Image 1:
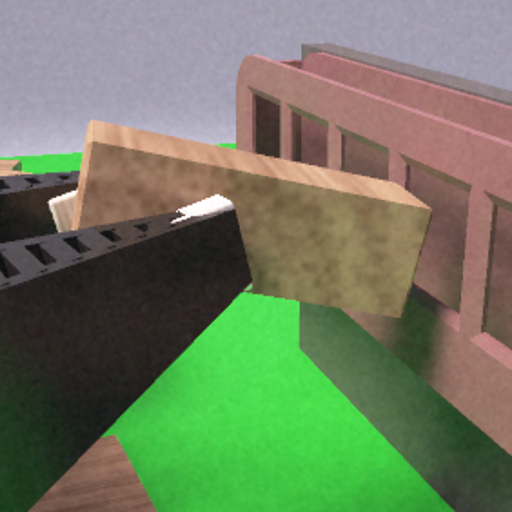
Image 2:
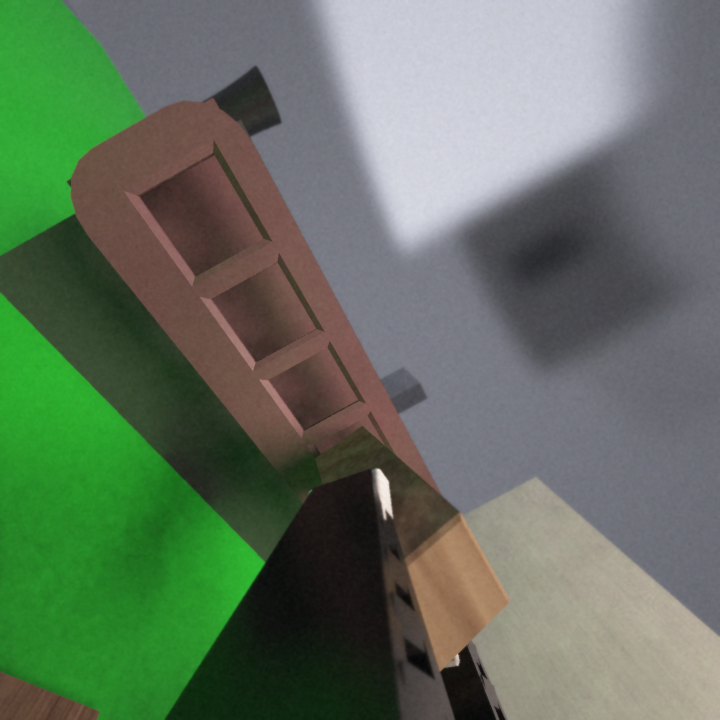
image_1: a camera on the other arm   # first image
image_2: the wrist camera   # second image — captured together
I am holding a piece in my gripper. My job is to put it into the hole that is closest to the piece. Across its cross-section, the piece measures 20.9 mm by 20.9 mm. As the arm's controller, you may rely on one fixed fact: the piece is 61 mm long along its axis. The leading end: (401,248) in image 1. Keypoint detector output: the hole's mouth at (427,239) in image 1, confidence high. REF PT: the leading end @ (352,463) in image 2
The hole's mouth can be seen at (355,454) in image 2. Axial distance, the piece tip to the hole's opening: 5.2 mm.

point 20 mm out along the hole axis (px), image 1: (331,250)
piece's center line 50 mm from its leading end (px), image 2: (412,556)
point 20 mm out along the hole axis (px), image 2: (363,491)
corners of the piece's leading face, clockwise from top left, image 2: (317,458), (361,428), (385,468), (344,498)
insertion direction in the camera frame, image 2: [-0.15, -0.30, 0.94]
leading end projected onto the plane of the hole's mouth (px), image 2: (351,455)
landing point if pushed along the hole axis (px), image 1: (425,245)

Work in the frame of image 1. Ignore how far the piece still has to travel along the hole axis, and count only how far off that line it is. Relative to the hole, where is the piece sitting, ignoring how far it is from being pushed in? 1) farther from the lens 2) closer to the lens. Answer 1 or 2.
1

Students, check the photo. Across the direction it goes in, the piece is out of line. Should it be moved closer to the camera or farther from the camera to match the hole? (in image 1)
Closer

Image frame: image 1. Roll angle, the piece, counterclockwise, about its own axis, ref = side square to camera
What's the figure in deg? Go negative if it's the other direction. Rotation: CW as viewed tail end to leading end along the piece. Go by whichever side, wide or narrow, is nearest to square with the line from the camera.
-13

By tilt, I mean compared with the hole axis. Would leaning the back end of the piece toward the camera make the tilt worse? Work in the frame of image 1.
No

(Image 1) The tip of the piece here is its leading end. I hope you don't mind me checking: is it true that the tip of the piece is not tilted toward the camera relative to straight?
No

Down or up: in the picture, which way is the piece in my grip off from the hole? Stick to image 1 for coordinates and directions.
down

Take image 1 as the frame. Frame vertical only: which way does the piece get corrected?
Toward the top

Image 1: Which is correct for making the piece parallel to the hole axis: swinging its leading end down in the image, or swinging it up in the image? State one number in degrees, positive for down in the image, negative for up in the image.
-16

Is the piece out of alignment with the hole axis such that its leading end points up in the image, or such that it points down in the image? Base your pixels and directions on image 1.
down

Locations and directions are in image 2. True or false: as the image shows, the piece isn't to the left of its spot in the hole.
False

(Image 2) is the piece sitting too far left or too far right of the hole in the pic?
too far left
